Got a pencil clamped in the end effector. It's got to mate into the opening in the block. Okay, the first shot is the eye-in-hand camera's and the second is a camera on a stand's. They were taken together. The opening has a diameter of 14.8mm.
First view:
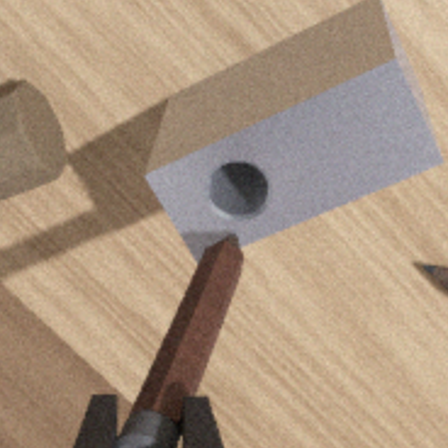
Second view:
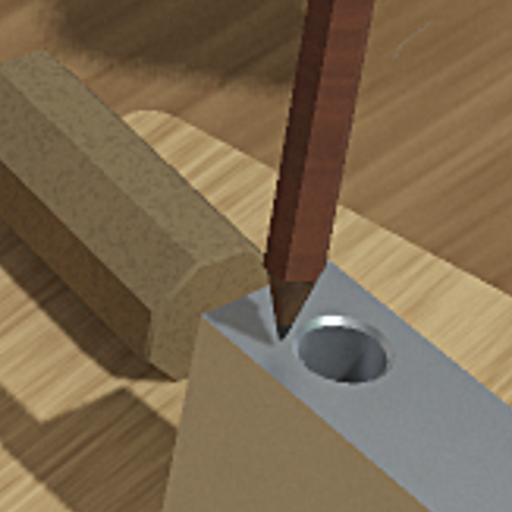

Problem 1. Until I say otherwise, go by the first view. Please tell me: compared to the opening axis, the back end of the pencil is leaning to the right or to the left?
Left

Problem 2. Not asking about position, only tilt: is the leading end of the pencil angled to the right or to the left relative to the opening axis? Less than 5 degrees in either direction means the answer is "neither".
Right

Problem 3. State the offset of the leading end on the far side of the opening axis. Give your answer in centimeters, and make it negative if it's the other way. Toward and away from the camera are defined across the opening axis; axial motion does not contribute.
1.08
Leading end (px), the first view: [234, 233]
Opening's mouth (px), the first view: [237, 190]
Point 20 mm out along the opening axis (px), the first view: [233, 228]
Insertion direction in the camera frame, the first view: [0.14, -0.49, 0.86]
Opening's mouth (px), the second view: [343, 349]
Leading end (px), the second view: [281, 338]
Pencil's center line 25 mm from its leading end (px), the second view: [305, 204]
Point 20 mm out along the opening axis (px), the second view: [366, 253]
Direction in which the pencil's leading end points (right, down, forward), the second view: [-0.06, 0.81, 0.58]
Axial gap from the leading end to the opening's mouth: 0.23 cm
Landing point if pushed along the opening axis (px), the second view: [278, 349]
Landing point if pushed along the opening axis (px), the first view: [235, 229]
